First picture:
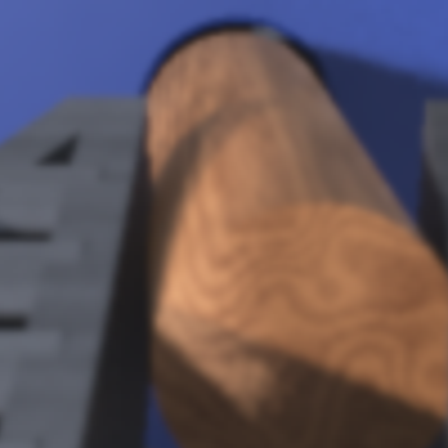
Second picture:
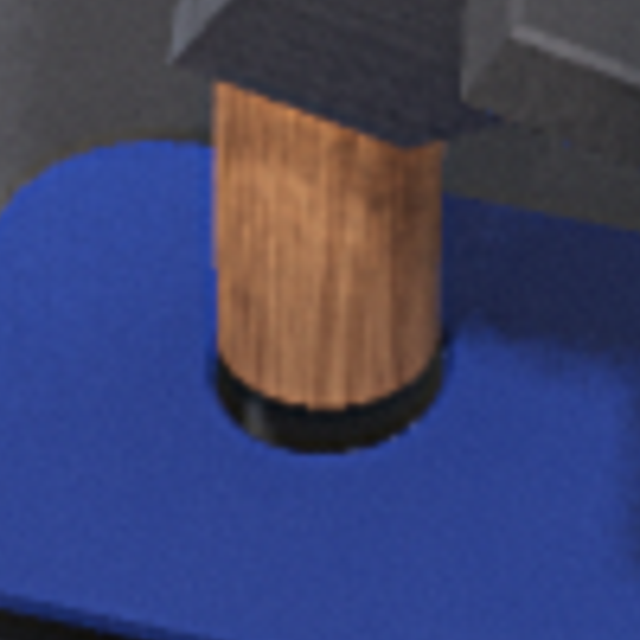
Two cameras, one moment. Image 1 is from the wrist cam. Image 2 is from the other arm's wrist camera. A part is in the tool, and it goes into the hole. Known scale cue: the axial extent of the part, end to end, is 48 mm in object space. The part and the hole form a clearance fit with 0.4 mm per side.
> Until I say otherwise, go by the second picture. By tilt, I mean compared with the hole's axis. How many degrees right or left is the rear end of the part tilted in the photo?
2.9° right.
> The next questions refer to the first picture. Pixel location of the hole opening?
(237,115)
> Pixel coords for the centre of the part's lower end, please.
(235,122)
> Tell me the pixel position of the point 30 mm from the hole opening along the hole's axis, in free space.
(238,201)
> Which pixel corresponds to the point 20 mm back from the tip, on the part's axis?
(257,190)
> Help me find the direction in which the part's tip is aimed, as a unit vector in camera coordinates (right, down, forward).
[-0.13, -0.14, 0.98]
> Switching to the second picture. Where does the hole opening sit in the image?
(329,362)
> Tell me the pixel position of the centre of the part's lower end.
(327,329)
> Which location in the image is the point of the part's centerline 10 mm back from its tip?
(328,216)
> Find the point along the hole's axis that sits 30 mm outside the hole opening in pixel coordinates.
(310,34)
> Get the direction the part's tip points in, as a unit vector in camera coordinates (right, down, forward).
[-0.06, 0.82, 0.56]
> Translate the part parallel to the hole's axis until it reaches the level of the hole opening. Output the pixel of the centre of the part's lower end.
(329,363)
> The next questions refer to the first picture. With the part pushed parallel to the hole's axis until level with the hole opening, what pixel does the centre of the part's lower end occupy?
(235,115)
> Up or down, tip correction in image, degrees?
Down 2.5°
